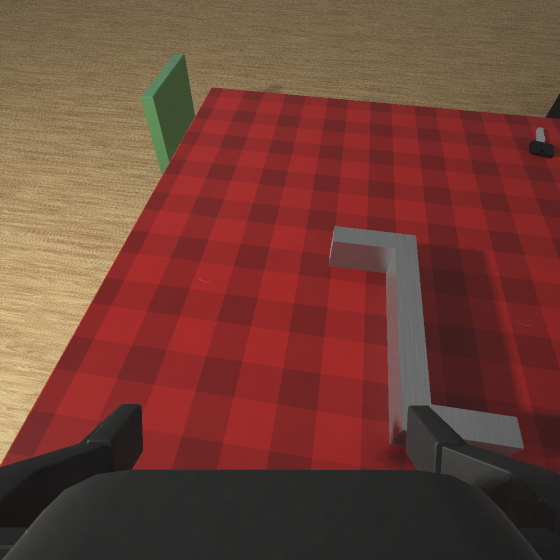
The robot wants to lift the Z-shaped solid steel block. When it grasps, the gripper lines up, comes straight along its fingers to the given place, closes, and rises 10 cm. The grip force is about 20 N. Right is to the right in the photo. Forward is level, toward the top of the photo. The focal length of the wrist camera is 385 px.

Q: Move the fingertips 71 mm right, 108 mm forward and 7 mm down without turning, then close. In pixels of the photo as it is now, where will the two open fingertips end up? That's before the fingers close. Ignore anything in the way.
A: (312, 238) and (488, 239)

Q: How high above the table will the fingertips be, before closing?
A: 50 mm

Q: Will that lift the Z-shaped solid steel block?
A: No.

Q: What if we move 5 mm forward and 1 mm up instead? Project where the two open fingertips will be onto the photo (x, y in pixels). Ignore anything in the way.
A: (145, 414) and (404, 415)
